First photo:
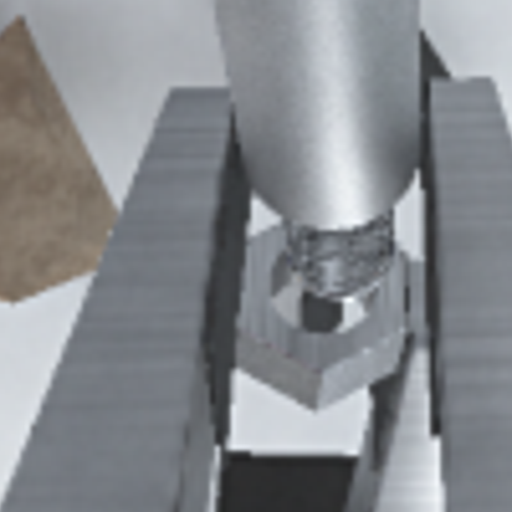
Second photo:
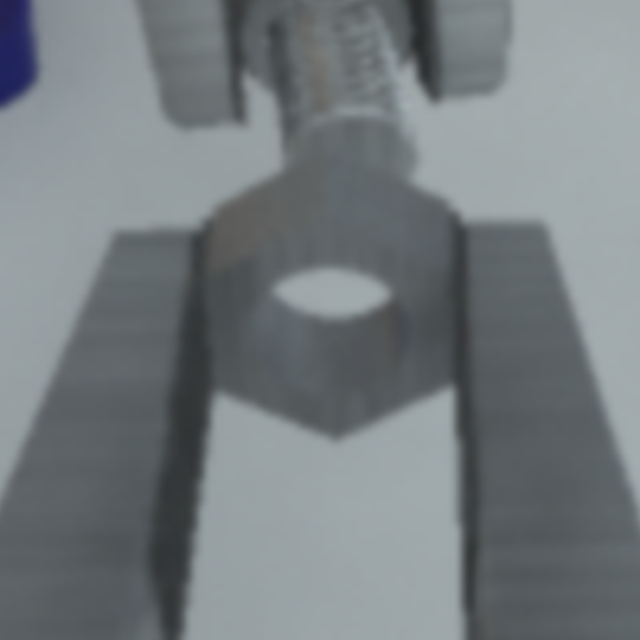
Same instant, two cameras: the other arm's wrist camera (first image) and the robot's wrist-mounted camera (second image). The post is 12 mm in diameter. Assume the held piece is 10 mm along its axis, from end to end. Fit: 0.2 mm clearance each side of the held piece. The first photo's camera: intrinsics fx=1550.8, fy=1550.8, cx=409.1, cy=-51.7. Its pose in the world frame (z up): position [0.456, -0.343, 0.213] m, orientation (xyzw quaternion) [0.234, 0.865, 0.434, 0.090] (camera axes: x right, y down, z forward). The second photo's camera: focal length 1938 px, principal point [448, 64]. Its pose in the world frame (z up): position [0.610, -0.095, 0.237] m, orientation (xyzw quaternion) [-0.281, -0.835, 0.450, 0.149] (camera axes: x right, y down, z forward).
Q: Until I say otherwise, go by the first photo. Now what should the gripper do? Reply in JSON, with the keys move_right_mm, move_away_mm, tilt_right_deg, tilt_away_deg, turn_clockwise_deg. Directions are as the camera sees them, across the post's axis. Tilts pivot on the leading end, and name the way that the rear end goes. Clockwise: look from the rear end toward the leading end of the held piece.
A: {"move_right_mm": 2.7, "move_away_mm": -1.7, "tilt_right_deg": 8, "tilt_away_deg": 2, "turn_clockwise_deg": 0}
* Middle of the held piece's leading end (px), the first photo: [322, 284]
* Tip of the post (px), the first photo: [342, 251]
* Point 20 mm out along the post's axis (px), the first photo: [350, 328]
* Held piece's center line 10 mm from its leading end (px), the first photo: [315, 324]
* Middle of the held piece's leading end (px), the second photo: [334, 256]
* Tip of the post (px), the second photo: [353, 164]
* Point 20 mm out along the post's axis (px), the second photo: [382, 311]
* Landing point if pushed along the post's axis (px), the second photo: [321, 181]
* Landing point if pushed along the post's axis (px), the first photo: [316, 241]
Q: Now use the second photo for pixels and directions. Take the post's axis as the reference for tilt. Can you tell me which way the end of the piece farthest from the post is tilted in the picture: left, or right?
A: Left
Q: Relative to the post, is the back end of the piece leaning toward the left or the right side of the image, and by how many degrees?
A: Toward the left side, 7.3 degrees
